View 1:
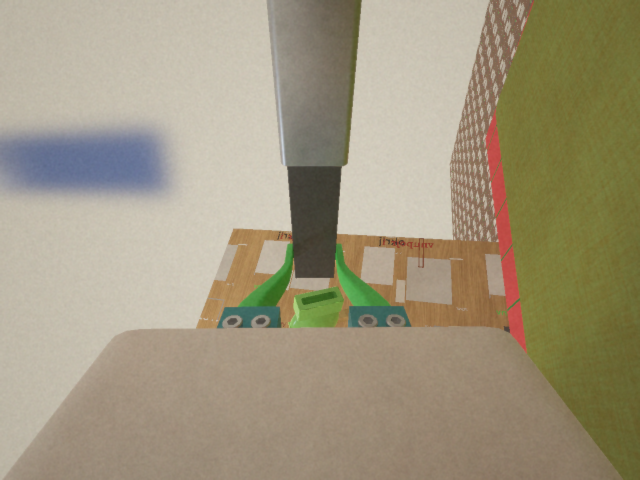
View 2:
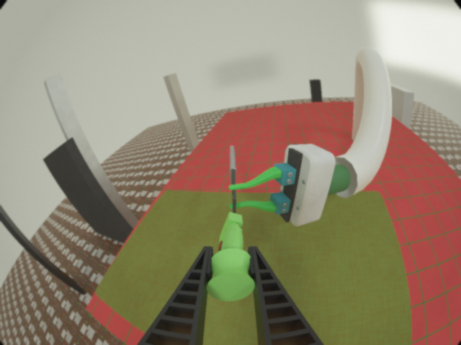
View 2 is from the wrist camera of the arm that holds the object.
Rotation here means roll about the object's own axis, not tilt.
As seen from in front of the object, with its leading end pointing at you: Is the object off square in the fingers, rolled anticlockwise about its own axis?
yes
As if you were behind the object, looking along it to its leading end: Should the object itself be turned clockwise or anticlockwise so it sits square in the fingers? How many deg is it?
anticlockwise, 18°
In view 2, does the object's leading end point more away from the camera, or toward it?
away
